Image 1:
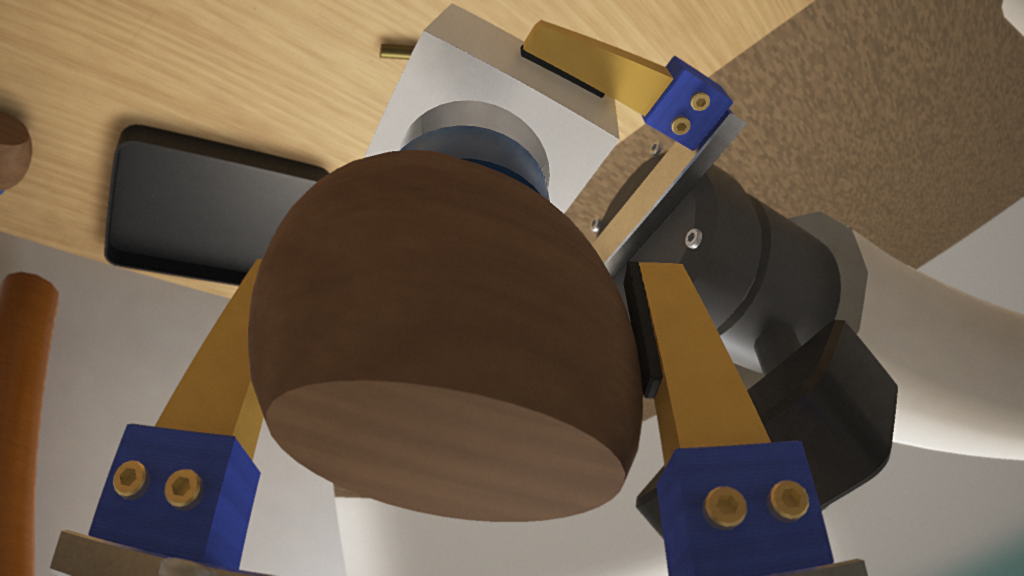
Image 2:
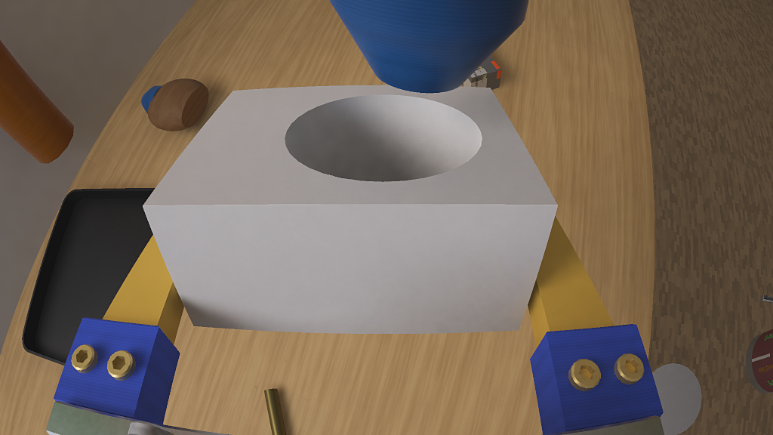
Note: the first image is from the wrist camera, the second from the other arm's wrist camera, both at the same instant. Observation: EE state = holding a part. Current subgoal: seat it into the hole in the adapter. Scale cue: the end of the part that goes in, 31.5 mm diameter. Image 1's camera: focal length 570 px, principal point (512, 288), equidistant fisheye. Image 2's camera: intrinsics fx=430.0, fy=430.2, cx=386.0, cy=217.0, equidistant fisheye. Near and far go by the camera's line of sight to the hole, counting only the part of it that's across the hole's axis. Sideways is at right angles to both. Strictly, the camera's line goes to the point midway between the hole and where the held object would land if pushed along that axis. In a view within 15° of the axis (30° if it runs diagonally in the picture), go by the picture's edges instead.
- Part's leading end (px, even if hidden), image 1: (465, 166)
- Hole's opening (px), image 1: (472, 172)
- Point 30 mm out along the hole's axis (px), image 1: (444, 250)
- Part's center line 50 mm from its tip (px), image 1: (458, 347)
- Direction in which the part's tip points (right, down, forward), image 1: [-0.05, -0.66, 0.75]
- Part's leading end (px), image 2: (419, 70)
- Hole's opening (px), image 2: (383, 129)
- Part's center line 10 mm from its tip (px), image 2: (425, 17)
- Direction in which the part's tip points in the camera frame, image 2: [-0.06, 0.70, 0.71]
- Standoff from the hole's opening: 10.2 mm
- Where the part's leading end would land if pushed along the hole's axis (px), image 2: (417, 123)
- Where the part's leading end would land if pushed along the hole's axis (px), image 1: (473, 145)

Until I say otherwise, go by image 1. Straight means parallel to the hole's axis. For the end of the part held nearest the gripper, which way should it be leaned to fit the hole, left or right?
left

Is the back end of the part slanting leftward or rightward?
It slants rightward.

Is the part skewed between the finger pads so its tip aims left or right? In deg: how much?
Left, 3 deg

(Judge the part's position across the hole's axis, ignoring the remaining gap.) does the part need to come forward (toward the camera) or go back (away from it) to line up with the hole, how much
back, 6.6 mm

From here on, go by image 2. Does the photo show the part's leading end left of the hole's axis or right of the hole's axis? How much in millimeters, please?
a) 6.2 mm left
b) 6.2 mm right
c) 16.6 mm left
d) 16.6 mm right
b

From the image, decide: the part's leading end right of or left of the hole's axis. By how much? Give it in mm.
Right, 6.2 mm
